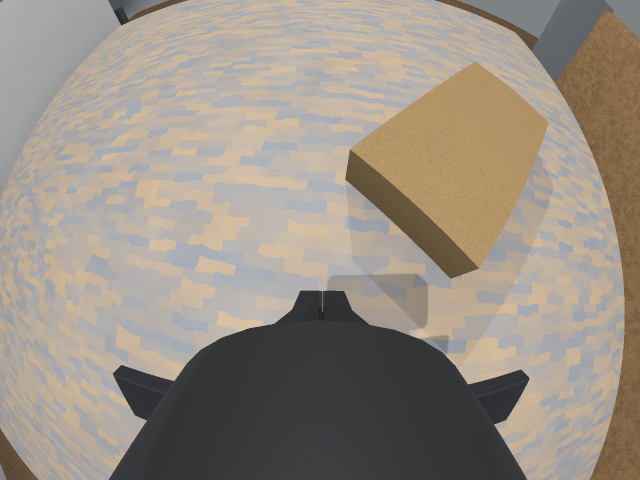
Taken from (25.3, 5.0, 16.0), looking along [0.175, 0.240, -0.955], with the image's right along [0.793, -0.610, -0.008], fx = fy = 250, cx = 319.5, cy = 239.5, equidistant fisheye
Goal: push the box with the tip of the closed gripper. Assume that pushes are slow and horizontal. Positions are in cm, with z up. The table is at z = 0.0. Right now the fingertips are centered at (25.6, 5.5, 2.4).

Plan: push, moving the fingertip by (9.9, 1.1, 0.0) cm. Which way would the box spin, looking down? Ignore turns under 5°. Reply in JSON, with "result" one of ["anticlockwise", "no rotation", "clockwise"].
{"result": "no rotation"}
